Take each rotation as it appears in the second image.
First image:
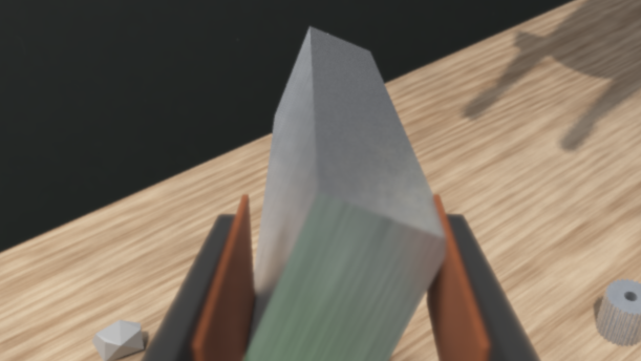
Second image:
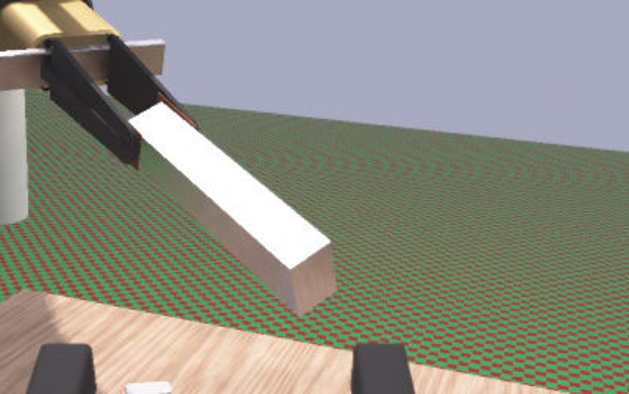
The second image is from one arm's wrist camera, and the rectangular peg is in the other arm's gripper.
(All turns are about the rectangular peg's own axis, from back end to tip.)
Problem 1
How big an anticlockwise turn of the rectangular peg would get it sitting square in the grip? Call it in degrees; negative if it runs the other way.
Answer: -23
